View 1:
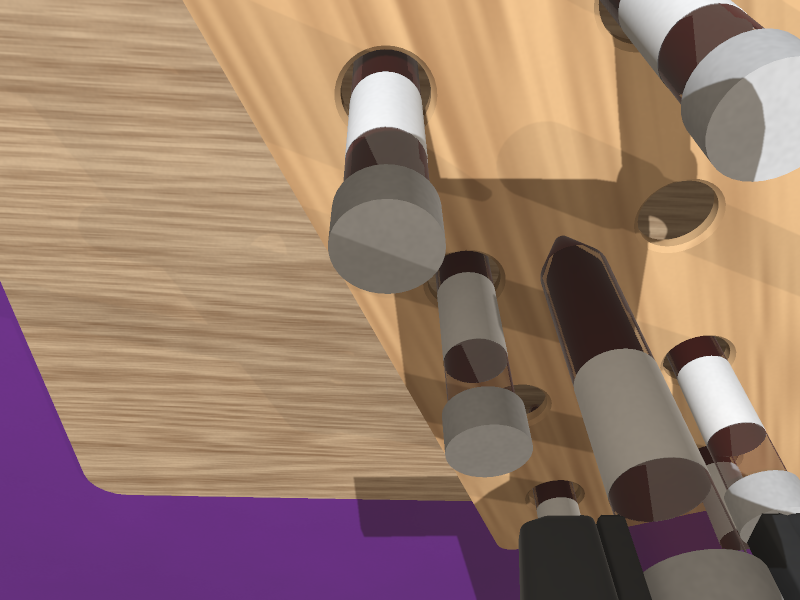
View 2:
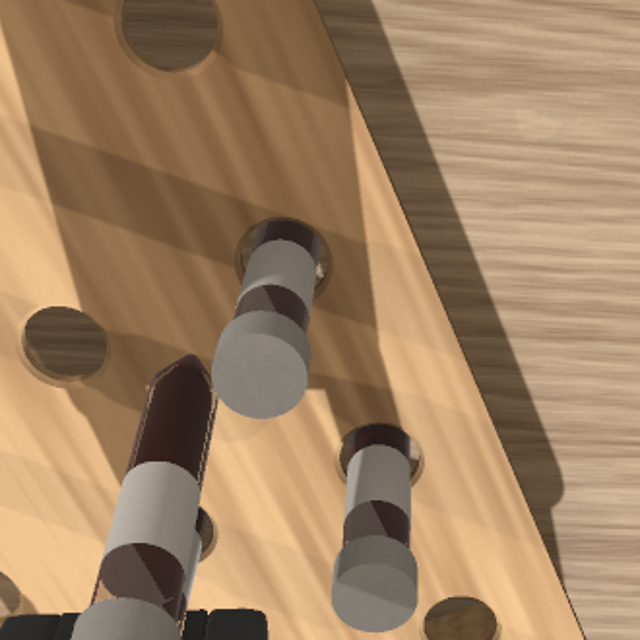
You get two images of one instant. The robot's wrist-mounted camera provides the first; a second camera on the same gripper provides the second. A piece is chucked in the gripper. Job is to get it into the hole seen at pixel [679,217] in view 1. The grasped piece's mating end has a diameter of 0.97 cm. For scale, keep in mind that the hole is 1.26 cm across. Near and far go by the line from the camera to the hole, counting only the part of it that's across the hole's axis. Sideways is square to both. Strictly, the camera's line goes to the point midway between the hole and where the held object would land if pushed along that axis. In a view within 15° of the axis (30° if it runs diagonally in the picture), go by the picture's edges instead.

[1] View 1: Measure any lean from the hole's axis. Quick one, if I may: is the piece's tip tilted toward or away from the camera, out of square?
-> Away
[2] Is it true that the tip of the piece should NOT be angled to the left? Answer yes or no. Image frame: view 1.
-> yes
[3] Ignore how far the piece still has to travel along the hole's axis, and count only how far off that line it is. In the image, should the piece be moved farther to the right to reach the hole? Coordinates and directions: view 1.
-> Yes
